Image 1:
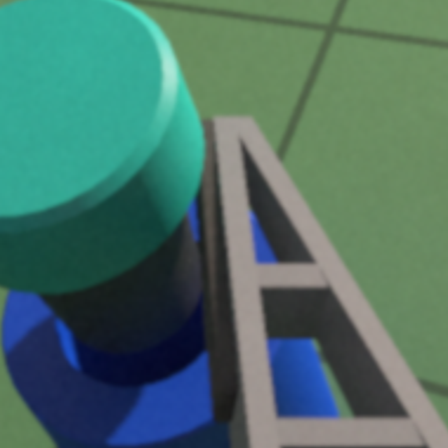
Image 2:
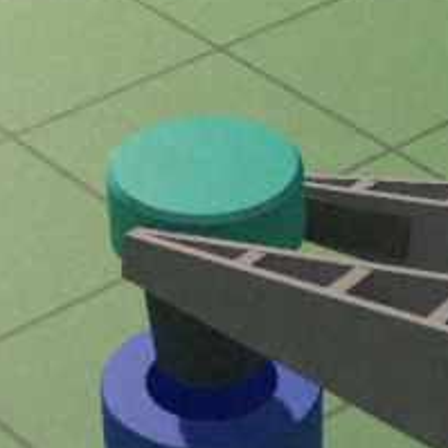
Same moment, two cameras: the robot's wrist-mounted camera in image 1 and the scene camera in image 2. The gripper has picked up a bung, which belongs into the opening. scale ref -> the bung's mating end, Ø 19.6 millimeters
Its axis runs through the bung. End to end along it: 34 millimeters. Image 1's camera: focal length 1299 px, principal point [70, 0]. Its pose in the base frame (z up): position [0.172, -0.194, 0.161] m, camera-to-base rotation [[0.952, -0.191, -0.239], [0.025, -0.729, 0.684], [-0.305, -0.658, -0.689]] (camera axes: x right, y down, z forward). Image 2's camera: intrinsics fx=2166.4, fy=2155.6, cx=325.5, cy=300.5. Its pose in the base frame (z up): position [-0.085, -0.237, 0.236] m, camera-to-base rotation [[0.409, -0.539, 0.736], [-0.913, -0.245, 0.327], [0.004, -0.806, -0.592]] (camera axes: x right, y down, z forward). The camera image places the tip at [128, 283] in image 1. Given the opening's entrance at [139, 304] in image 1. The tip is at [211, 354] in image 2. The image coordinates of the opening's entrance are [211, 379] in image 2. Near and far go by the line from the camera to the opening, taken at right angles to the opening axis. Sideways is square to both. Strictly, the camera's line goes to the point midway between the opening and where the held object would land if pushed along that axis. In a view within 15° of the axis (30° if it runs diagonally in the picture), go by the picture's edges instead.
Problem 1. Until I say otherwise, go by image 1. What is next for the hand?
It's lined up and straight, so slide it straight in.
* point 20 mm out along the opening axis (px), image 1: [86, 205]
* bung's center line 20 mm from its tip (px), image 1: [73, 180]
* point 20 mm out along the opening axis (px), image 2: [208, 269]
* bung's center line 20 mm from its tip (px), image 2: [207, 243]
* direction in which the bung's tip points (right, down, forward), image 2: [0.00, 0.81, 0.59]
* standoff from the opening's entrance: 5 mm
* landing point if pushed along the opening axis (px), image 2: [212, 379]
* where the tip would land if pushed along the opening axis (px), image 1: [140, 304]
